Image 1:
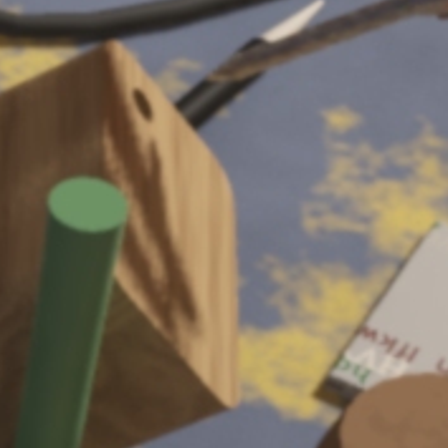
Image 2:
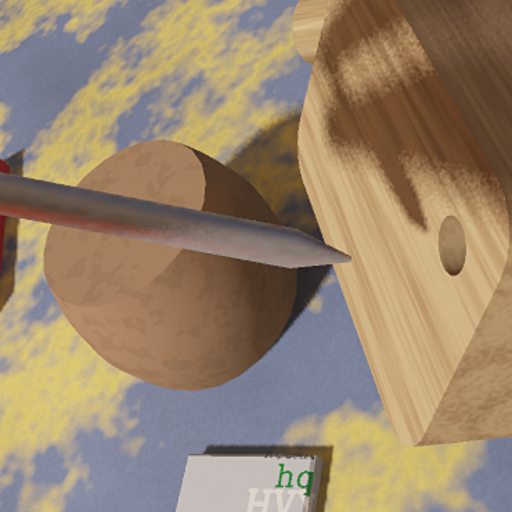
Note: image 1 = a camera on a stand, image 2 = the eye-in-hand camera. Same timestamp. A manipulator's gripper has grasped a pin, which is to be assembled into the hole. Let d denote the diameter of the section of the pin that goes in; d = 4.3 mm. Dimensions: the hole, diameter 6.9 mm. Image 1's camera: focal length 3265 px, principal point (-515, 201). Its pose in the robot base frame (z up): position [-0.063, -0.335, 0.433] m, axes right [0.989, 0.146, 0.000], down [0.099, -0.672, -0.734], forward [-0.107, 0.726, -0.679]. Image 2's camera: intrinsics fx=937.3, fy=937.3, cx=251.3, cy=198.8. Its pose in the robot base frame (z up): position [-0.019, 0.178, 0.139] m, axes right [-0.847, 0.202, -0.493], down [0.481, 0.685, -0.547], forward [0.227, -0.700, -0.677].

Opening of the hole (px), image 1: (143, 105)
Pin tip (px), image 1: (205, 78)
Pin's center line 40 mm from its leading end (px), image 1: (401, 6)
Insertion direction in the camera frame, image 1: [-0.77, 0.39, 0.51]
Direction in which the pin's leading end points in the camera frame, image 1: [-0.66, 0.27, 0.70]
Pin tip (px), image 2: (350, 259)
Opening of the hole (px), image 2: (451, 245)
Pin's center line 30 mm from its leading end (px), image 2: (77, 207)
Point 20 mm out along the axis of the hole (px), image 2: (281, 253)
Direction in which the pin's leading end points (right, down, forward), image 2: [0.97, 0.19, 0.14]
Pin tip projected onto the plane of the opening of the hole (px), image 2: (451, 254)
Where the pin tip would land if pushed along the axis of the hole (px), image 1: (145, 106)

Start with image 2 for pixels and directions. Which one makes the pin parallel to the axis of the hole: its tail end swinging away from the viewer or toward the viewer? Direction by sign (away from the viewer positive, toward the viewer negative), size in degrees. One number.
-5.5

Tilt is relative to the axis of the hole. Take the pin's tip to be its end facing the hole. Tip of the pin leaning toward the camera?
Yes

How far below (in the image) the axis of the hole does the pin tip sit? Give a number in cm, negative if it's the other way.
0.10

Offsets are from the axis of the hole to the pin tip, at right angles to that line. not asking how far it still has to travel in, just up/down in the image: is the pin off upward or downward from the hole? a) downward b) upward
a

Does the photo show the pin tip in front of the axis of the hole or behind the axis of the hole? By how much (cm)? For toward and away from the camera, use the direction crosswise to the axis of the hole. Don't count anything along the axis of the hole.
Behind, 0.03 cm
